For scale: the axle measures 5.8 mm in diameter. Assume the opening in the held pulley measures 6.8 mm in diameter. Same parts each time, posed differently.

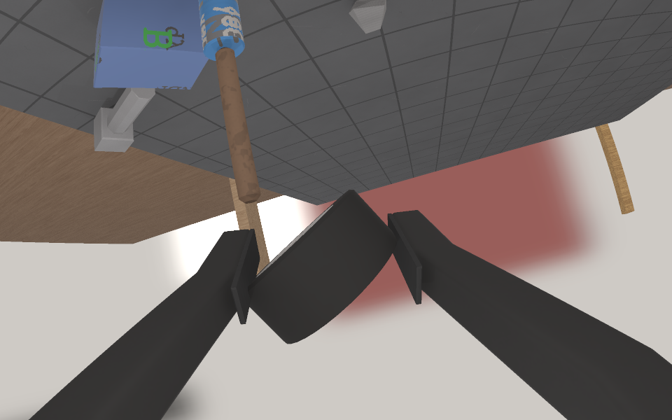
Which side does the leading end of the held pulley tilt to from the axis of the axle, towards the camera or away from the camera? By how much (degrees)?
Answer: Towards, 4.9°
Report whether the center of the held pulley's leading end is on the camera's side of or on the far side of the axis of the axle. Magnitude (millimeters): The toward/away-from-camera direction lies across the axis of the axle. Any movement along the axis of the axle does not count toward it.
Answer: Far side, 6 mm
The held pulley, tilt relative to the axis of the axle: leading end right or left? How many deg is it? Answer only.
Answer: Left, 30.2°
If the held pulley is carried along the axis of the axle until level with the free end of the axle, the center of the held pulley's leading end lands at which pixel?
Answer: (284, 198)
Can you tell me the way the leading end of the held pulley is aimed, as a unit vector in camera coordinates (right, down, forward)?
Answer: [-0.68, -0.73, -0.04]

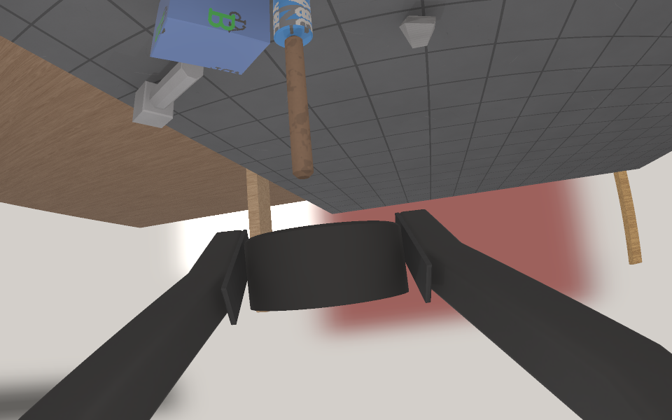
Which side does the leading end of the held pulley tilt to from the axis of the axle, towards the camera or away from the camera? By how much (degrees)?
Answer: 0.0°
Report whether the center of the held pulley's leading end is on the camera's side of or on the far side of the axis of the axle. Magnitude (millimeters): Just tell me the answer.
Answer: Far side, 1 mm
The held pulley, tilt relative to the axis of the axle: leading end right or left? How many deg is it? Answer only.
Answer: Left, 0.8°
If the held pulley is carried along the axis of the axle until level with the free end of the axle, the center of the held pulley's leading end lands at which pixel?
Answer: (316, 177)
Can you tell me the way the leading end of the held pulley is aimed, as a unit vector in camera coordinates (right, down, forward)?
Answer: [-0.12, -0.98, 0.18]

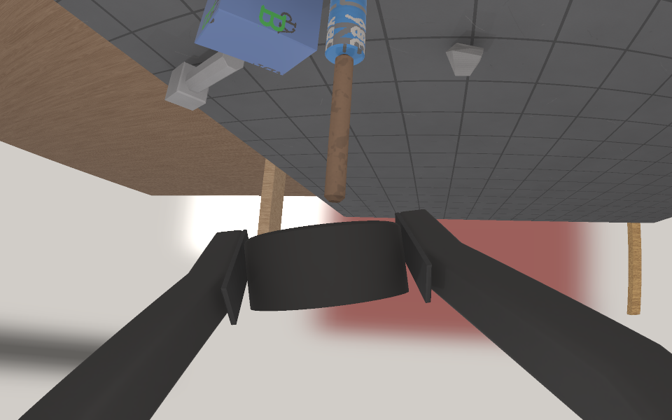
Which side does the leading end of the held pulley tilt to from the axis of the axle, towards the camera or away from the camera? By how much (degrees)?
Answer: Away, 0.4°
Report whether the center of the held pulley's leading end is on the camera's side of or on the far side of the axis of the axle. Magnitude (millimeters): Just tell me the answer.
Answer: Camera's side, 1 mm
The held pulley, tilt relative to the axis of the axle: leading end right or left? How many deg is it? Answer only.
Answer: Left, 10.6°
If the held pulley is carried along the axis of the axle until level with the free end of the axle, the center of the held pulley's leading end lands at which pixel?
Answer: (324, 199)
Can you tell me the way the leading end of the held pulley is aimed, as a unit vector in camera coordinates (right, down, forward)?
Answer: [-0.12, -0.98, 0.18]

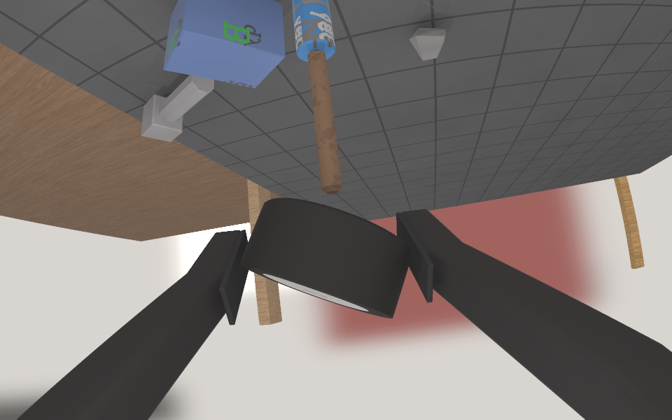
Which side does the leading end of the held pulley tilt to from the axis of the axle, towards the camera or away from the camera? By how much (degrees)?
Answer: Away, 5.8°
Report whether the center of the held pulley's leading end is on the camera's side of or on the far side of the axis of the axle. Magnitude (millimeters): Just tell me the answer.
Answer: 0 mm
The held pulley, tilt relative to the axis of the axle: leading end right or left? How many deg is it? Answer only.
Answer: Right, 25.4°
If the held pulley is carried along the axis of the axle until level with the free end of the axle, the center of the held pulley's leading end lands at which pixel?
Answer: (332, 192)
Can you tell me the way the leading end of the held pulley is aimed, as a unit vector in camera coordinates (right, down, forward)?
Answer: [0.32, -0.90, 0.28]

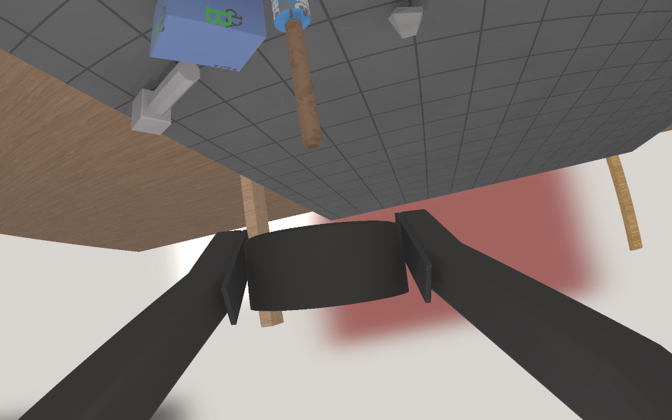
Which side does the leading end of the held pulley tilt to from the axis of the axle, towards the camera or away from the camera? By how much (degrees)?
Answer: Towards, 2.0°
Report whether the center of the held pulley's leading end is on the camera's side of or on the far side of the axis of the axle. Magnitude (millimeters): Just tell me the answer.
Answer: Far side, 1 mm
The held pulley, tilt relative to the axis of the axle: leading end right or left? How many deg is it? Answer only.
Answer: Right, 3.2°
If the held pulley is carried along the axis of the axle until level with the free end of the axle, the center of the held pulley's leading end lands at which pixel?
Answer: (307, 148)
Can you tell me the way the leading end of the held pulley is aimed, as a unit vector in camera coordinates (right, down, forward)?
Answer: [-0.12, -0.98, 0.18]
